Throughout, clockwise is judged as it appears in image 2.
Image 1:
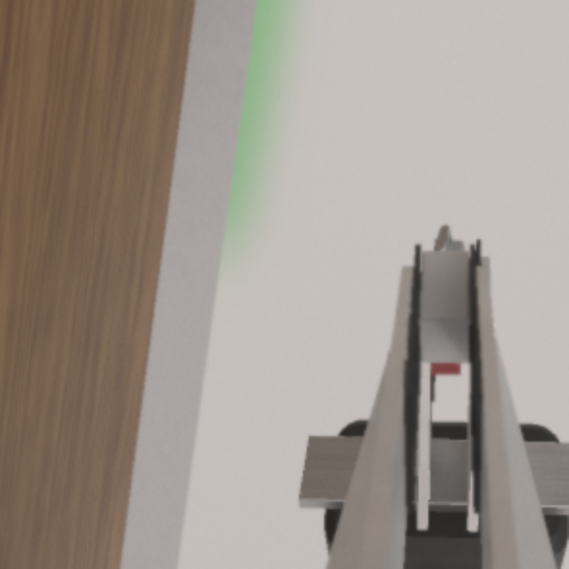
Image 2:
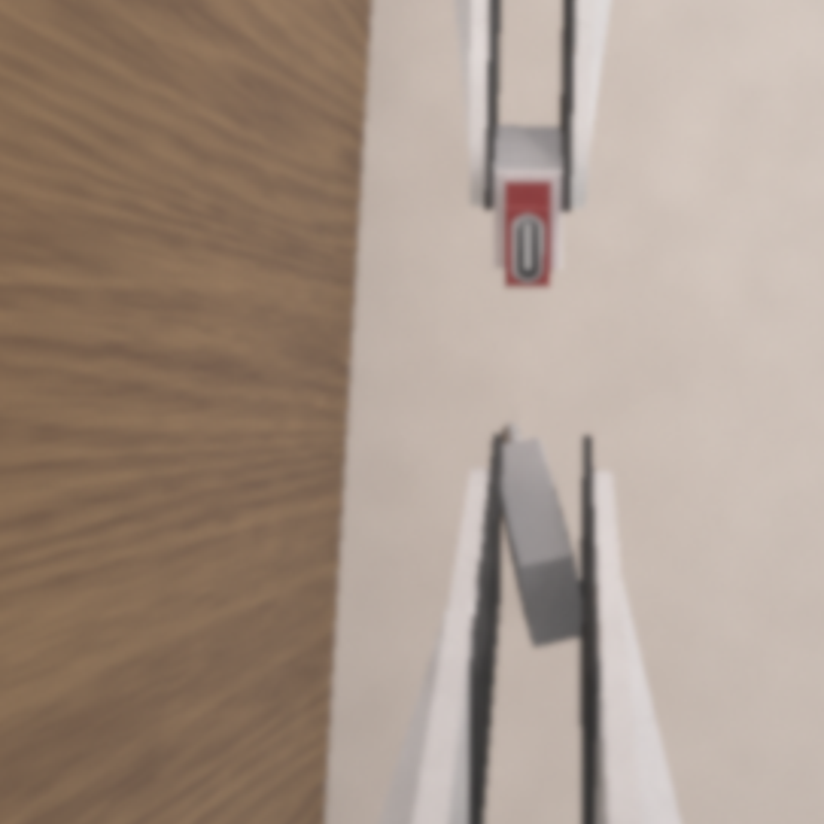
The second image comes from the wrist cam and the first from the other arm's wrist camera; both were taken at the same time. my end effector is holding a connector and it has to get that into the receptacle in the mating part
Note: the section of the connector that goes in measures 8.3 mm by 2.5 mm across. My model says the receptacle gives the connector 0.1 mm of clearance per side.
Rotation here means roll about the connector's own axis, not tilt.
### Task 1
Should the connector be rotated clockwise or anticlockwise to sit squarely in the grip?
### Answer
clockwise
